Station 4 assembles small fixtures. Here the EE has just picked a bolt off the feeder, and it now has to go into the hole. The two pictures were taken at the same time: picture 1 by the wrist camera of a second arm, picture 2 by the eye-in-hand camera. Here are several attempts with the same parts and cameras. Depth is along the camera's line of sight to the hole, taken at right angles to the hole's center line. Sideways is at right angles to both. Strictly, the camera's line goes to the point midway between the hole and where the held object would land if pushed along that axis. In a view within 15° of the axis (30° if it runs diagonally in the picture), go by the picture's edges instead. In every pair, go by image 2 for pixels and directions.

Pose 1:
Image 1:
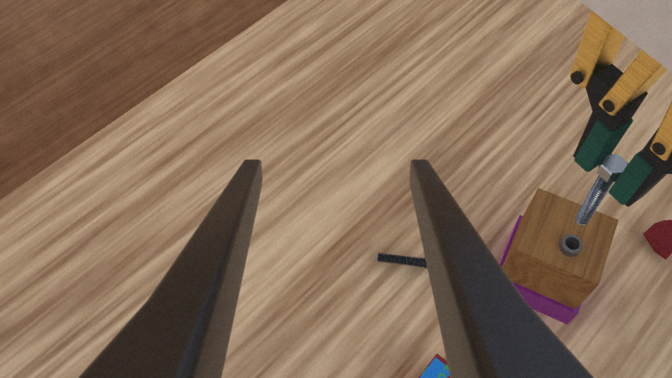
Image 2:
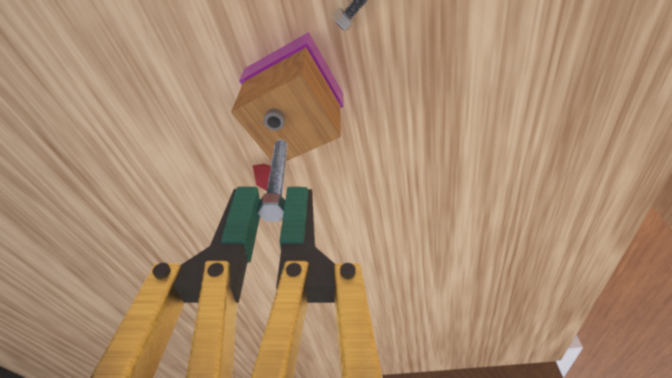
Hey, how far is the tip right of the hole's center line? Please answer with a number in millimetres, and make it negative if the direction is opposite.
5.2
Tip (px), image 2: (281, 144)

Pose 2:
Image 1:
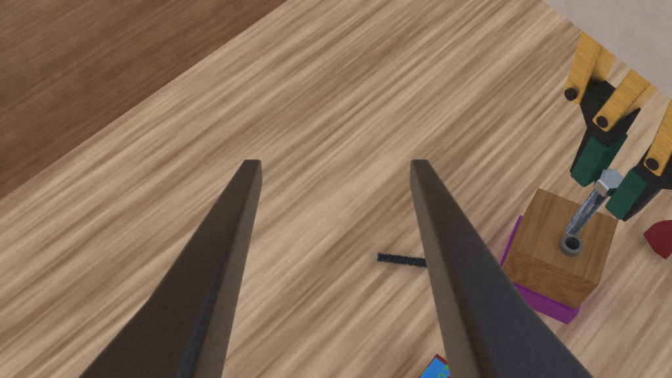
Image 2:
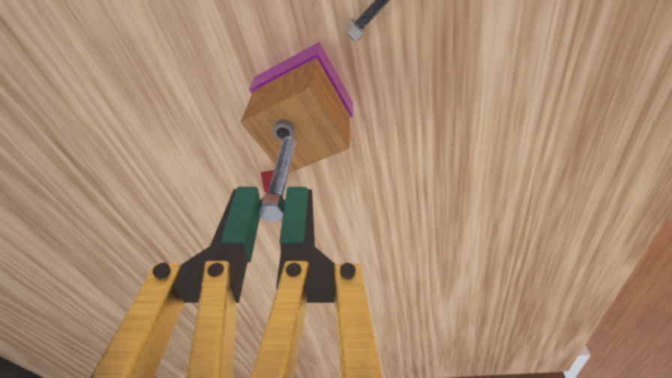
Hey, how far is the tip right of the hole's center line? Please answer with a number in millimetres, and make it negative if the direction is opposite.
3.5
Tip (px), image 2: (289, 141)

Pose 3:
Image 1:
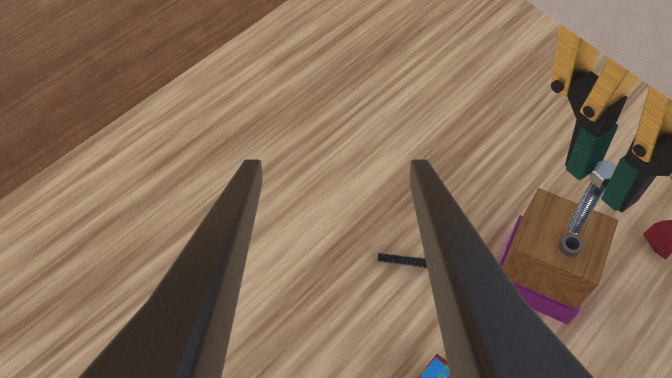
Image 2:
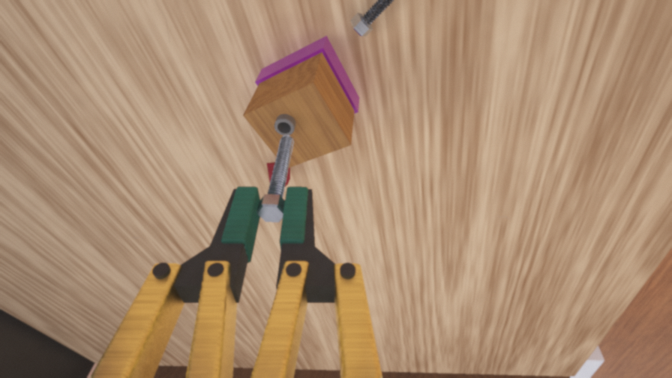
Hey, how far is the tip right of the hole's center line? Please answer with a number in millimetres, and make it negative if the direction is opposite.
3.0
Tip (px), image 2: (287, 139)

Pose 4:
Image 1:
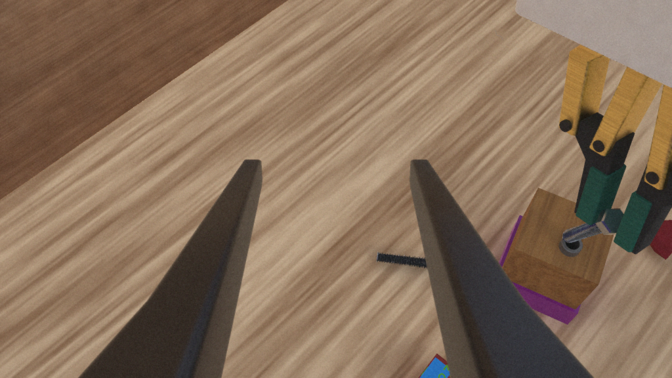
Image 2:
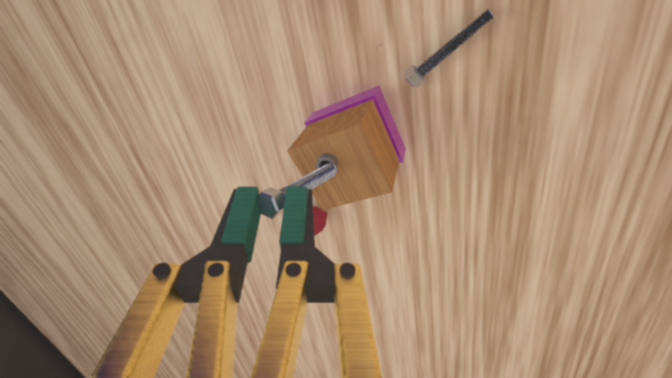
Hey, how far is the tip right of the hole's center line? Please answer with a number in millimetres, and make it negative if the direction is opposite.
3.0
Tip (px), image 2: (331, 169)

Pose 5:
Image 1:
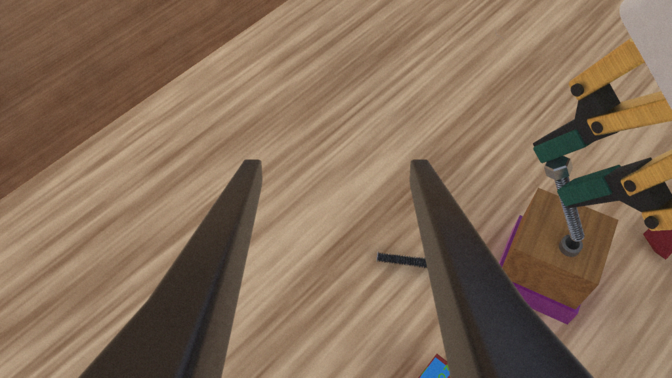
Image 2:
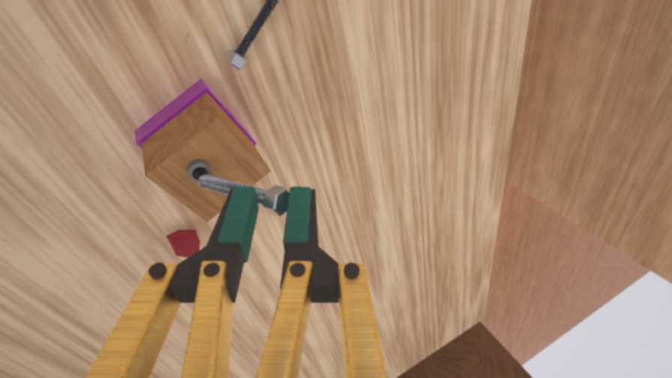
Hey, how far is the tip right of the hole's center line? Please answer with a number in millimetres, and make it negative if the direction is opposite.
0.4
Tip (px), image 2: (203, 181)

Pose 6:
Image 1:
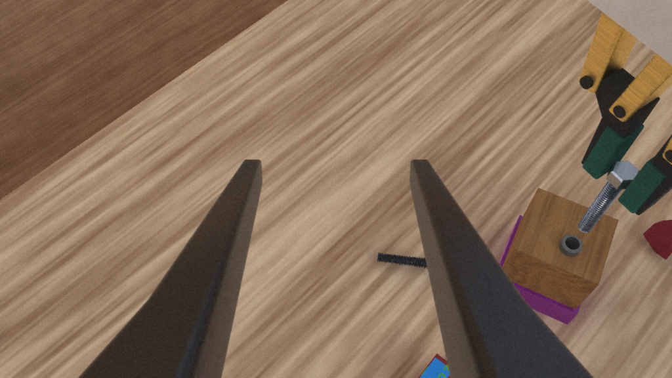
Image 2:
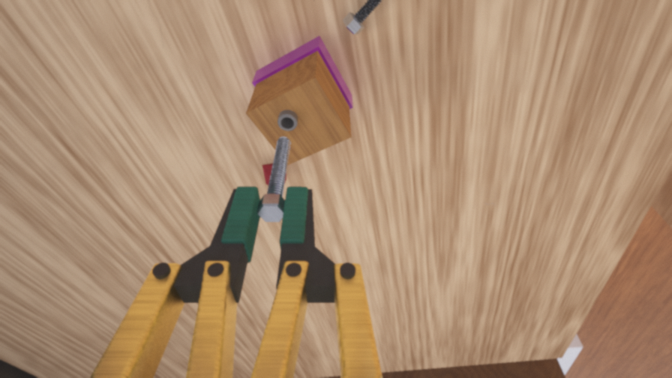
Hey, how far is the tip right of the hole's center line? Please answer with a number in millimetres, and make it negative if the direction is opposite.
0.0
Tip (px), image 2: (284, 141)
